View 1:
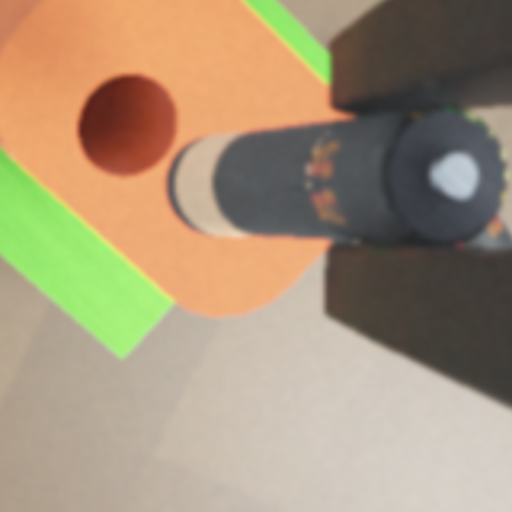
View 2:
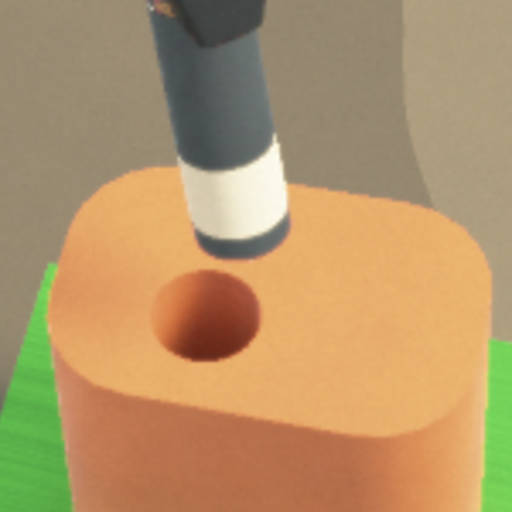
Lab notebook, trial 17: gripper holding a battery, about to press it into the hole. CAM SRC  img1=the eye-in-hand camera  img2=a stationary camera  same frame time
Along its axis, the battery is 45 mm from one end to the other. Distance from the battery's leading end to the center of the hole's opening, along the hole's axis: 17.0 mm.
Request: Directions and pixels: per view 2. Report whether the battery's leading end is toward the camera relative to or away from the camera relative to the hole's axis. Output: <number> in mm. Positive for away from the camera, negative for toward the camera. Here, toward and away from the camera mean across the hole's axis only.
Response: -1.2

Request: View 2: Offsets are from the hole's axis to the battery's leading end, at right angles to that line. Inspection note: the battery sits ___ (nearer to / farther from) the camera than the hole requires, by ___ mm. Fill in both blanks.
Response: Nearer to, 1.2 mm

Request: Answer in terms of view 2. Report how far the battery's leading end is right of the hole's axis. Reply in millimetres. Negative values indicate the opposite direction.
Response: 4.7

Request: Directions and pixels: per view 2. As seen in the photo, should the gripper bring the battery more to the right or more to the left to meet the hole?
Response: It should bring it more to the left.

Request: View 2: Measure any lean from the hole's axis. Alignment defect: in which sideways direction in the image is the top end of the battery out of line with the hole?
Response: Left

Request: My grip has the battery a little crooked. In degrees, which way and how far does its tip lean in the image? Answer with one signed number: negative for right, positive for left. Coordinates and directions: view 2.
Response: -6°

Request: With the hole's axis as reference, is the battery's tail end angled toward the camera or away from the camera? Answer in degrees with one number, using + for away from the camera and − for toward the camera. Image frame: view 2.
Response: 14

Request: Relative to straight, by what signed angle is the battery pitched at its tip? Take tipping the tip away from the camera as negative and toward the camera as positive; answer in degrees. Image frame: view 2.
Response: +14°

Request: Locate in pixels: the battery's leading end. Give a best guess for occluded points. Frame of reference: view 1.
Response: [210, 185]

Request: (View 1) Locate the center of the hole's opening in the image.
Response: [127, 125]

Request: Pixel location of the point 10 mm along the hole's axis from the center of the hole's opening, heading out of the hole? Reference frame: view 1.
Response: [157, 143]

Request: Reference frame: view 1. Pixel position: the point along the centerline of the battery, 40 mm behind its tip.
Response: [417, 176]

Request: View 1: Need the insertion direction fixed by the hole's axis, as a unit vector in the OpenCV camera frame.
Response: [-0.18, -0.25, 0.95]

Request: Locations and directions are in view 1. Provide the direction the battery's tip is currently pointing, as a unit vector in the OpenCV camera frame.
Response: [-0.19, 0.01, 0.98]

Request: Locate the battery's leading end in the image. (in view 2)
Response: [243, 231]

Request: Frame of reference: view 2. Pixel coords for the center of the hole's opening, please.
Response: [205, 315]

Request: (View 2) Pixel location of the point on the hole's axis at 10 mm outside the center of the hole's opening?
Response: [202, 263]

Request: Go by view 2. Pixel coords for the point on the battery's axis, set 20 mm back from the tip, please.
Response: [215, 85]

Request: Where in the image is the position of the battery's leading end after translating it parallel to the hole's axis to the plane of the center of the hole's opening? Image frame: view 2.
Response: [248, 322]

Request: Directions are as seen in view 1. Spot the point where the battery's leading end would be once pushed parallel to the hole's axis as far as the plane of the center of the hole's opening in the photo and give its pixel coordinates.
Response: [155, 151]
